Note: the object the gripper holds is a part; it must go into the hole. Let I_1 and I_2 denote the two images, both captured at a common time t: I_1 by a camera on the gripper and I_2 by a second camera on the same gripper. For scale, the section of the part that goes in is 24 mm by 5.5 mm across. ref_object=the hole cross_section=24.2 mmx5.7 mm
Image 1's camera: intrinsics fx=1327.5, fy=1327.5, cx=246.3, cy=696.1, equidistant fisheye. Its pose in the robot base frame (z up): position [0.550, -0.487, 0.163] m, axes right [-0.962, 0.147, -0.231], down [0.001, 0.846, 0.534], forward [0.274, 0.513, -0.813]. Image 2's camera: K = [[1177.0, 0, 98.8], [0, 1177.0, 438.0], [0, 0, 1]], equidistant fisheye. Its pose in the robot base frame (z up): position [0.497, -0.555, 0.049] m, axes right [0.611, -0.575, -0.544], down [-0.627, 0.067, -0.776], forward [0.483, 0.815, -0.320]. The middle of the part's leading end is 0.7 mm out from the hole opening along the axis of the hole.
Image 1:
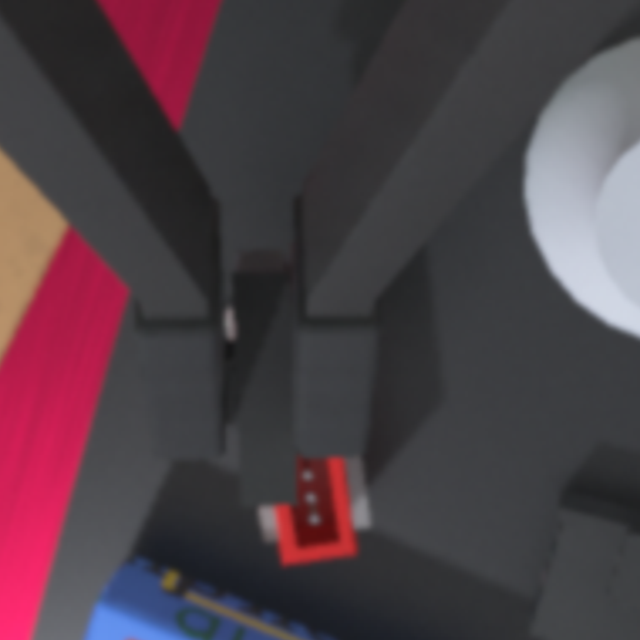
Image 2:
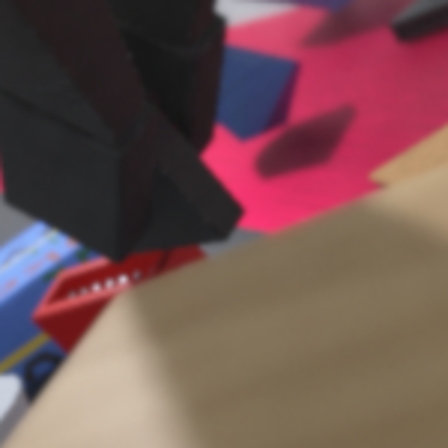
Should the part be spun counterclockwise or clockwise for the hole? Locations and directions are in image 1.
Counterclockwise

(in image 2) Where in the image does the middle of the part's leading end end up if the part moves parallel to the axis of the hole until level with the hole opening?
(180, 239)

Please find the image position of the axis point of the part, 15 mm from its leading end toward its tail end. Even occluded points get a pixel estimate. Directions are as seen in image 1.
(264, 381)

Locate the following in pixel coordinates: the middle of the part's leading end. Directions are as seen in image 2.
(176, 235)

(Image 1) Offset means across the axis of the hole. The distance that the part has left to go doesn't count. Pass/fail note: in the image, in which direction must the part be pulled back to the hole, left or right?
Right

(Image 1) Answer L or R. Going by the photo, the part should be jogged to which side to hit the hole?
R

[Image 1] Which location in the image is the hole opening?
(304, 457)

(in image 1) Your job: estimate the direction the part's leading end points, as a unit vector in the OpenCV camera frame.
[0.01, -0.48, 0.88]

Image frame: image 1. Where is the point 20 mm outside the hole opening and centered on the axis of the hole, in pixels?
(313, 522)

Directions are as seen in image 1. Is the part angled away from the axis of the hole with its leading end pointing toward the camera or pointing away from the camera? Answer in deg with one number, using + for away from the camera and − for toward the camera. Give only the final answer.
2

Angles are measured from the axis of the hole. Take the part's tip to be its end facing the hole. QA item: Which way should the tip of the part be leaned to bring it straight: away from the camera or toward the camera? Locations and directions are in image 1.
The tip should be leaned 2° toward the camera.

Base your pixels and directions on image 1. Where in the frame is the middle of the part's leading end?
(263, 348)

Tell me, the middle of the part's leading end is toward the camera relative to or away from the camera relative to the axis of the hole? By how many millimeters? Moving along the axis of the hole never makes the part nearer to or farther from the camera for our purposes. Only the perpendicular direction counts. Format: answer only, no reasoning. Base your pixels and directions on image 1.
Toward, 14.6 mm

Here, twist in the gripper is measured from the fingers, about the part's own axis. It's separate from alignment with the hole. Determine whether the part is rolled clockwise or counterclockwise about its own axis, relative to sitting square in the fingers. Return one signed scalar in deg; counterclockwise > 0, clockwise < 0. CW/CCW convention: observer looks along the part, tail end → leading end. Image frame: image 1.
1

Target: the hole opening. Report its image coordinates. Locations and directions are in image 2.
(102, 276)

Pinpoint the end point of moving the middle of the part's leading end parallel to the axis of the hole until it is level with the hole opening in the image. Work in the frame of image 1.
(263, 347)

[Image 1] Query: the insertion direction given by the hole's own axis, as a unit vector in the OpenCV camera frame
[-0.01, -0.51, 0.86]

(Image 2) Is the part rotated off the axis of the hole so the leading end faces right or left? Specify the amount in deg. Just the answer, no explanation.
Left, 2 deg

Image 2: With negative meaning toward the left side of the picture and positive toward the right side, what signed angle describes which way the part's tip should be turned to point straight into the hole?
+2°
